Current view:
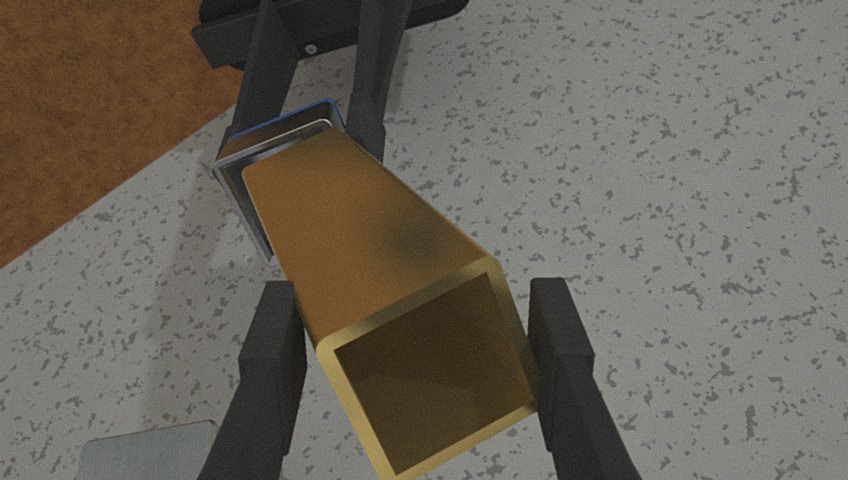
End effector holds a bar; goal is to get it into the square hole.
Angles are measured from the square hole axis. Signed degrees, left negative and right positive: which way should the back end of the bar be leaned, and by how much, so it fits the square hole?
-12.8°
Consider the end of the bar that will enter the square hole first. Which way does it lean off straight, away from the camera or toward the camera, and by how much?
Away from the camera, 8.5°
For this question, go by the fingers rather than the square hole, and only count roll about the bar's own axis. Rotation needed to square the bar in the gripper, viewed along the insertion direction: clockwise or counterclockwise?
Clockwise
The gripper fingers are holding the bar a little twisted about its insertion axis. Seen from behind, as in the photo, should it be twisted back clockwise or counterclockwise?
Clockwise
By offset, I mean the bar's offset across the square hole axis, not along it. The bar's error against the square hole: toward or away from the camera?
Toward
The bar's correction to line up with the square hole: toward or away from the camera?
Away
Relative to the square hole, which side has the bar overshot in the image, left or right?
Right
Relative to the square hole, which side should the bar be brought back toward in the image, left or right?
Left
